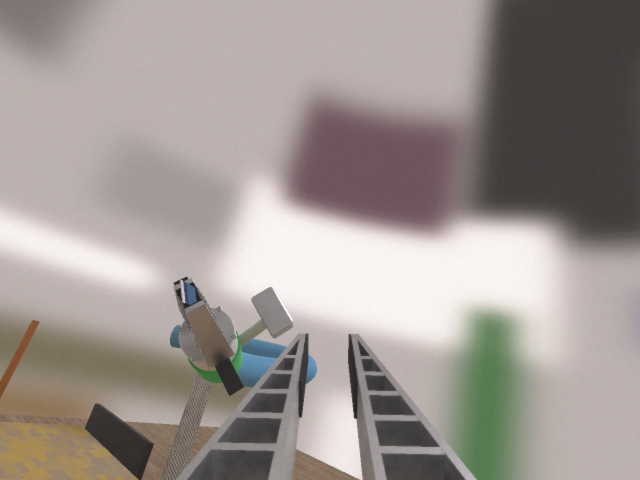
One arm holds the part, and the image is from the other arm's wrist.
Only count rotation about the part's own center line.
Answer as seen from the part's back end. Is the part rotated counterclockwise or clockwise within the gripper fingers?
counterclockwise
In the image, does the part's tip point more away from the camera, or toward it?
toward
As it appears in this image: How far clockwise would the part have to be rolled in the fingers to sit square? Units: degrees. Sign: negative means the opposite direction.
-20
